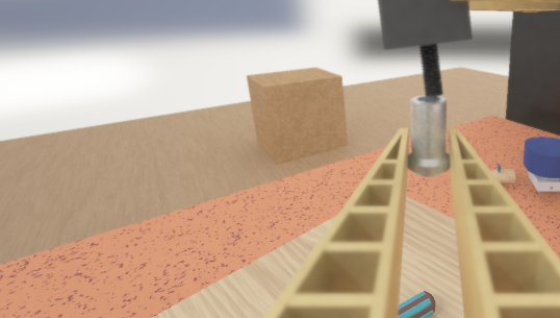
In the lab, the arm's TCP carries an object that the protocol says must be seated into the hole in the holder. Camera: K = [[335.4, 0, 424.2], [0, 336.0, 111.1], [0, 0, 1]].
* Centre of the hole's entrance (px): [428, 99]
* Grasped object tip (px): [434, 94]
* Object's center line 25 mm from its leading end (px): [424, 12]
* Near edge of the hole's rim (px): [428, 101]
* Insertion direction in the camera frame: [0.00, 0.96, 0.28]
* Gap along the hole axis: 1 mm
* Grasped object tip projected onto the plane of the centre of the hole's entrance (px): [434, 97]
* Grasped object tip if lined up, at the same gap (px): [428, 95]
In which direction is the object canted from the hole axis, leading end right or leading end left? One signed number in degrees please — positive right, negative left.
6.6
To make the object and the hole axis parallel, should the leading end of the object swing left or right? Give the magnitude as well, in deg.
Left, 6.6°
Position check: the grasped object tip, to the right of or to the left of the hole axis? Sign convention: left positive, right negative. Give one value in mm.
-2
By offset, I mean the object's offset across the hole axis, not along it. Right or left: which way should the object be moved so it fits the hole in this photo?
left
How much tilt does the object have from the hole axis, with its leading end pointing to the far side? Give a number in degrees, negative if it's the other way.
1.4
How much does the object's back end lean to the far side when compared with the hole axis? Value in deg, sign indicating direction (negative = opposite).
-1.4
